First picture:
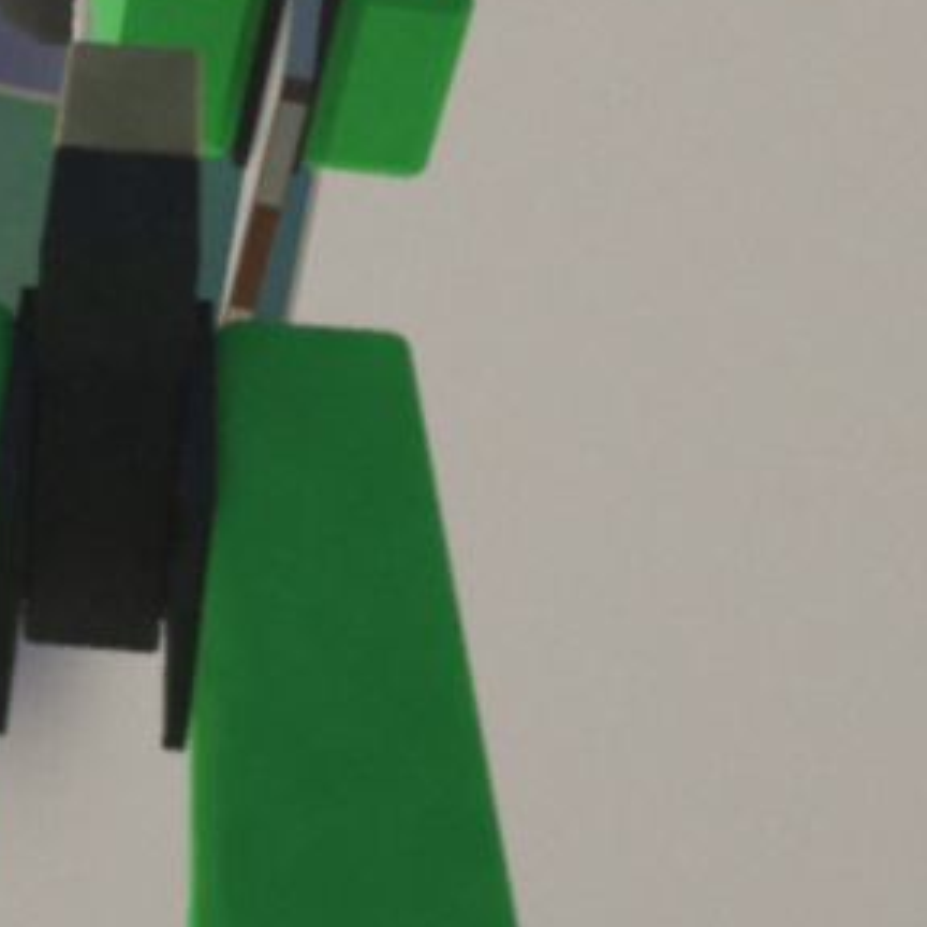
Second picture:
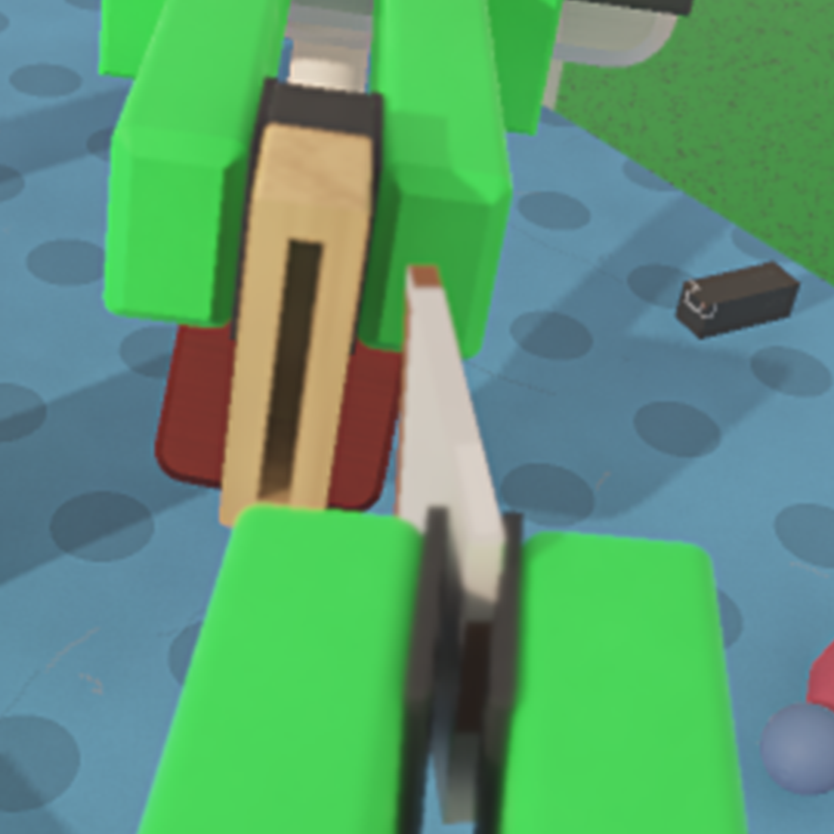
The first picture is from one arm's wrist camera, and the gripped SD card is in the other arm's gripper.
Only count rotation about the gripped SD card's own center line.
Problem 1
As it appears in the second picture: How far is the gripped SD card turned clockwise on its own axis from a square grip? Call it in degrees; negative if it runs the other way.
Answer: 0

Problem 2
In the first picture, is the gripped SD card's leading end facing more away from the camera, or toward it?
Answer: toward
